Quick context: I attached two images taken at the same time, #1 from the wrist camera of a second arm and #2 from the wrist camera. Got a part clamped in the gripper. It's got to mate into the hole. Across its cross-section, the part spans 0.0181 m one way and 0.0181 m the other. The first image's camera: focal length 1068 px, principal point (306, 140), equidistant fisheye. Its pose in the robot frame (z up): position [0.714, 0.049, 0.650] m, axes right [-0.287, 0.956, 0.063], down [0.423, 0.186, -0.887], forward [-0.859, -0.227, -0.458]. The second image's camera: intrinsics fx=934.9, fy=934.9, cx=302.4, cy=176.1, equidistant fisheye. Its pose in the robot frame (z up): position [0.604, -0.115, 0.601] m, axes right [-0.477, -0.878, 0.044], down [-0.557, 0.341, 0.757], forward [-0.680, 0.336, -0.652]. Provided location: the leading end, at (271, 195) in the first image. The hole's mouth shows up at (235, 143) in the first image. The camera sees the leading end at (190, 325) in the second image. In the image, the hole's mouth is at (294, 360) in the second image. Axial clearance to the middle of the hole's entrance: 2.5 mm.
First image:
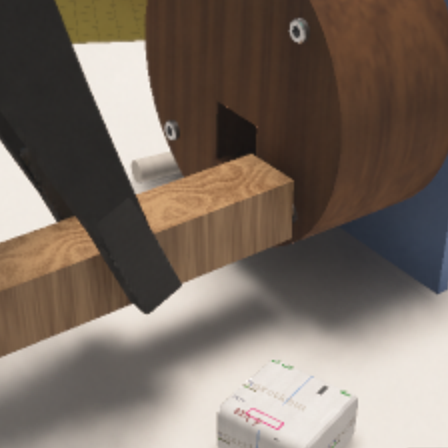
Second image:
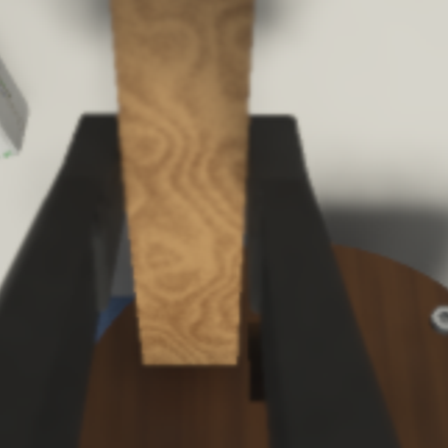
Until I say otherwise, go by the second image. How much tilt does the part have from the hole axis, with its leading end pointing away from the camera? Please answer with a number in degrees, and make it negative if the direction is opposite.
-1
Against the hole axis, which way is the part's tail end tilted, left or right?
left
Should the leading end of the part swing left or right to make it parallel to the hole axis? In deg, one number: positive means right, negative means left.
-2
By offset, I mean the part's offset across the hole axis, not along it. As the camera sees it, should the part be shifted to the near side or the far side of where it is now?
the near side
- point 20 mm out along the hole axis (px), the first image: (176, 161)
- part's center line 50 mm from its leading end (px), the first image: (114, 255)
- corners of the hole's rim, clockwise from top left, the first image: (217, 102), (255, 127), (253, 185), (216, 159)
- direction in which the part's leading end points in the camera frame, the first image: [0.76, -0.27, 0.59]
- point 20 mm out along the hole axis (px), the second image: (305, 306)
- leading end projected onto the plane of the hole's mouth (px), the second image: (190, 332)
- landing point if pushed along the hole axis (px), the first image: (278, 193)
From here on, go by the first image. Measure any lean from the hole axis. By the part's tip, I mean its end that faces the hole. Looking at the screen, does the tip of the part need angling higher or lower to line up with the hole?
Lower
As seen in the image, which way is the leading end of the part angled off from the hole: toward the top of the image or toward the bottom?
top
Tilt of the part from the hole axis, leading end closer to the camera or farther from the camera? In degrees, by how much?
farther, 1°
